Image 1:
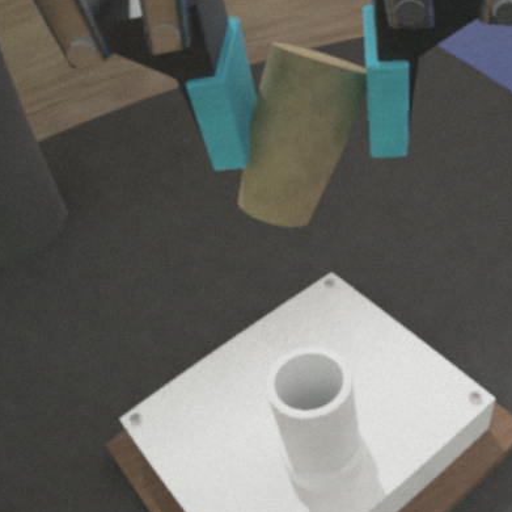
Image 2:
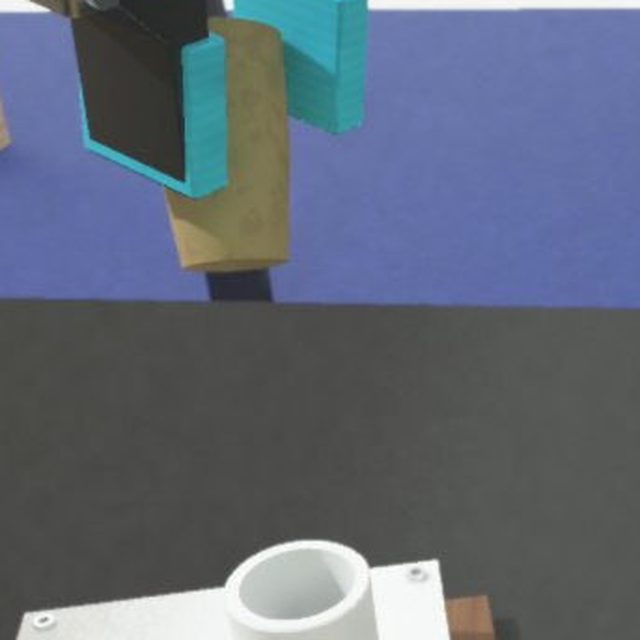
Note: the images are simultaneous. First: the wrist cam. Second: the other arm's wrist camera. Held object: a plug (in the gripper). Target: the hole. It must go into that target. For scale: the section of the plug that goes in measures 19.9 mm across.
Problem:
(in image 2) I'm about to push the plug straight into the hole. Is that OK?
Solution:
Not yet. Swing the plug's upper end 4° to the left and 29° toward the viewer, pivoting on its tip. Shift the plug 1 mm to the right and 1 mm toward the viewer. Then slide it straight in.
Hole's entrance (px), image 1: (308, 380)
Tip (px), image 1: (273, 210)
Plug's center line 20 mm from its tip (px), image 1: (300, 123)
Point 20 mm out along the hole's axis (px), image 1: (299, 336)
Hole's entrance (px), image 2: (297, 582)
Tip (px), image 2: (235, 265)
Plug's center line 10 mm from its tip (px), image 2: (228, 199)
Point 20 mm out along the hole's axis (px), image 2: (281, 489)
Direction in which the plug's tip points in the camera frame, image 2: [0.10, 0.99, 0.04]
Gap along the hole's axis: 61 mm
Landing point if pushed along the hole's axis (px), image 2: (292, 581)
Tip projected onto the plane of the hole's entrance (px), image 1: (308, 377)
